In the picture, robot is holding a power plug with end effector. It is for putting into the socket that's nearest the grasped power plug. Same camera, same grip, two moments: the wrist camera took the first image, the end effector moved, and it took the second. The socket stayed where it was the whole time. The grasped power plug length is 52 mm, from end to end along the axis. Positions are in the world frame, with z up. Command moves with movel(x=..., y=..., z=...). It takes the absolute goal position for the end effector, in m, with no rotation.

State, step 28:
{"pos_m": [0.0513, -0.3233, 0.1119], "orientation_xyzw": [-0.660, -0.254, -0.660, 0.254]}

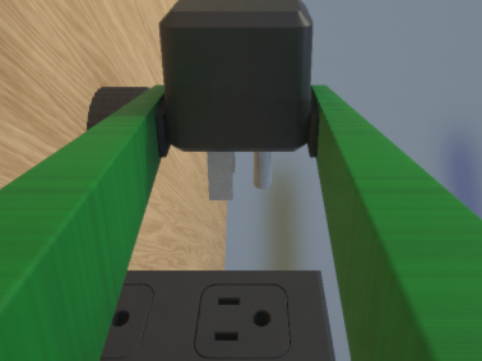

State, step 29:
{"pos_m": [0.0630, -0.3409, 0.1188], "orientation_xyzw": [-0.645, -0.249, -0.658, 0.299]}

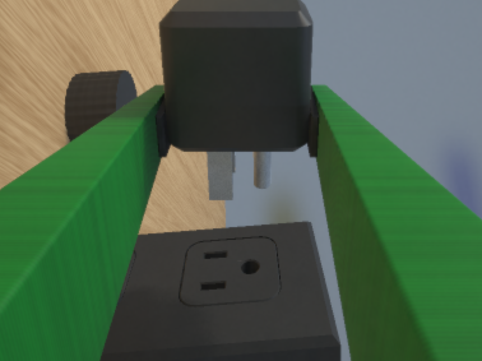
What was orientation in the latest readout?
[-0.645, -0.249, -0.658, 0.299]
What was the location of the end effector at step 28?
[0.0513, -0.3233, 0.1119]
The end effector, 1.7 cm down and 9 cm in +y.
movel(x=0.0630, y=-0.2509, z=0.1018)
